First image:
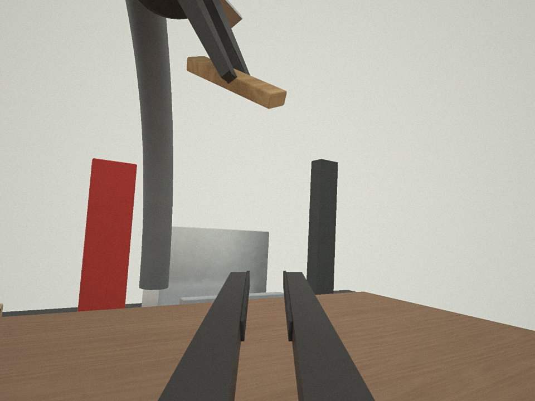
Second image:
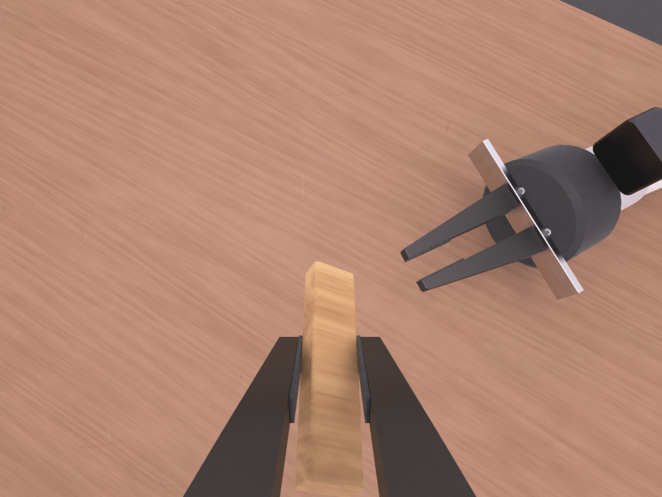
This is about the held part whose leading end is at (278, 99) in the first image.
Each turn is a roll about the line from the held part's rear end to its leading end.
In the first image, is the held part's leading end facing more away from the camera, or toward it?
Toward
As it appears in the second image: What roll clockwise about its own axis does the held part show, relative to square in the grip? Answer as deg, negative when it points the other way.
29
